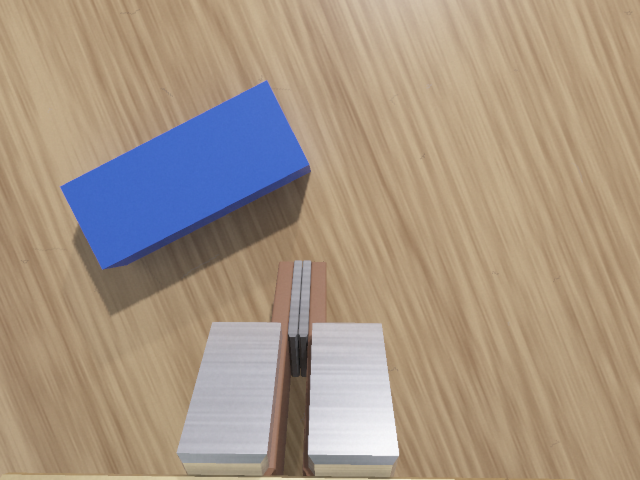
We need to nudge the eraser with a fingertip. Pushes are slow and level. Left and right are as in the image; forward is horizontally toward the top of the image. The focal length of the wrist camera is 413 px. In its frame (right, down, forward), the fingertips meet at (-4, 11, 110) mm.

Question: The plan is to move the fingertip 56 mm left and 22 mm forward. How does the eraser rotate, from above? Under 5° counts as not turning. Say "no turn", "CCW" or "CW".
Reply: CW

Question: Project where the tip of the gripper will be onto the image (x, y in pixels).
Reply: (92, 198)

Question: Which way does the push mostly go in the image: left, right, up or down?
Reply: left

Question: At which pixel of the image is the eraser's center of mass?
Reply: (192, 178)

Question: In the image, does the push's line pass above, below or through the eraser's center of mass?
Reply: Below it
